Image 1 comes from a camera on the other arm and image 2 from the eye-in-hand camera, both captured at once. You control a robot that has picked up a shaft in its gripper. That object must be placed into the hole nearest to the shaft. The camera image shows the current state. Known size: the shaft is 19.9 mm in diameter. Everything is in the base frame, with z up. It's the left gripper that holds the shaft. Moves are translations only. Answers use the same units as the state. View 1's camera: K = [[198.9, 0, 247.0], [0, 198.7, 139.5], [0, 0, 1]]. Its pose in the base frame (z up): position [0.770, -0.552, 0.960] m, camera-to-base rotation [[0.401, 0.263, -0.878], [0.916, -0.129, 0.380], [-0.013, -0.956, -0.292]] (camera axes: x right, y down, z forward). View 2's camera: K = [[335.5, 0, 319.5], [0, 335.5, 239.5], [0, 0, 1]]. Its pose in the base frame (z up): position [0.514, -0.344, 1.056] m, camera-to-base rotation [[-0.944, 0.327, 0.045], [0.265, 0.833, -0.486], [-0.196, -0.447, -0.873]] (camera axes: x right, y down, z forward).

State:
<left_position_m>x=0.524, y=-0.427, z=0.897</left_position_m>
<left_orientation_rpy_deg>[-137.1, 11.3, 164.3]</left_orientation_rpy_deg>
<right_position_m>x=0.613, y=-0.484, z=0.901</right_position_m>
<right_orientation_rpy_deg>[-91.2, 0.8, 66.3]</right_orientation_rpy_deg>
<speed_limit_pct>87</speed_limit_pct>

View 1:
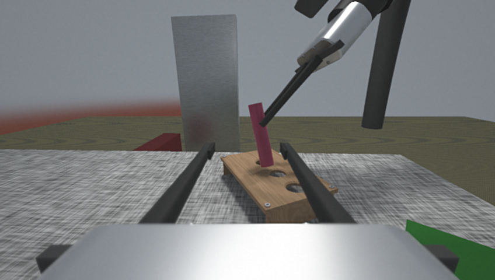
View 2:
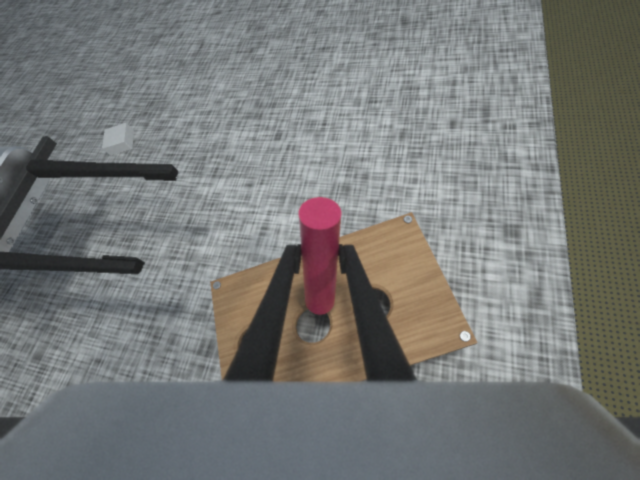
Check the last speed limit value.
87%
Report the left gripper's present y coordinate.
-0.427 m
